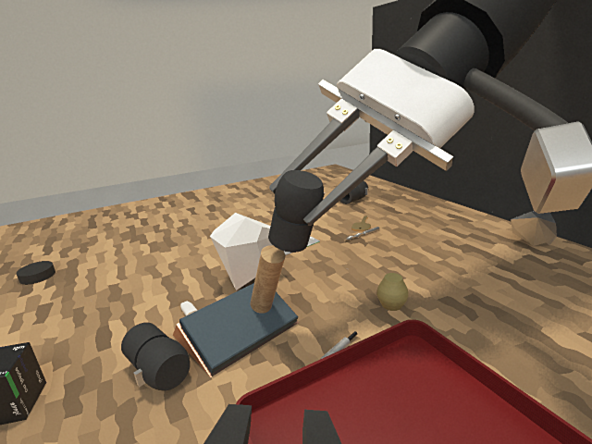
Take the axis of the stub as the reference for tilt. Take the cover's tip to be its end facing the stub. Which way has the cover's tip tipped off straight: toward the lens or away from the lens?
Toward the lens, by 7°.

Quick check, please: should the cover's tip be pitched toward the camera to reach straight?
No

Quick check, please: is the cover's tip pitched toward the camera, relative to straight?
Yes

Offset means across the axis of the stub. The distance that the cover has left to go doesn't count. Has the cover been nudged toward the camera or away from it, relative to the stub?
Away from it

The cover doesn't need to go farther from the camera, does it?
No, it doesn't.

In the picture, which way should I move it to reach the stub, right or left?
left

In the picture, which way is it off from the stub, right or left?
right

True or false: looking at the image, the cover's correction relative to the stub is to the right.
False
